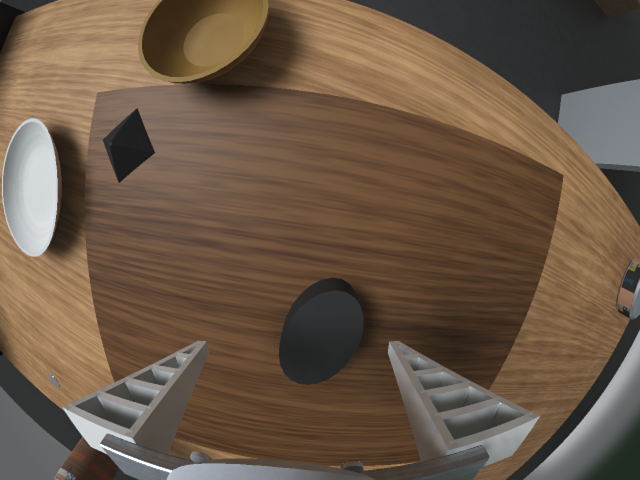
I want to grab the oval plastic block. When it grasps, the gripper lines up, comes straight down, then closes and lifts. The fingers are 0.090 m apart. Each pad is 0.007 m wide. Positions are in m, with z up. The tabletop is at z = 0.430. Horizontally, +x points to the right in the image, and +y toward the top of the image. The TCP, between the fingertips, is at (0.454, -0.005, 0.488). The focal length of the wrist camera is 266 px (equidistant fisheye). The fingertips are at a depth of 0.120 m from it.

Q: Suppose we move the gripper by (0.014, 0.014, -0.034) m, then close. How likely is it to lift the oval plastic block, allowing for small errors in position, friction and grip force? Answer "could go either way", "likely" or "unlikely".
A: unlikely

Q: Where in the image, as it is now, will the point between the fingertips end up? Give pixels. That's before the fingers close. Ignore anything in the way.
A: (322, 295)

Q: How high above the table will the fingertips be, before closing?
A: 0.024 m
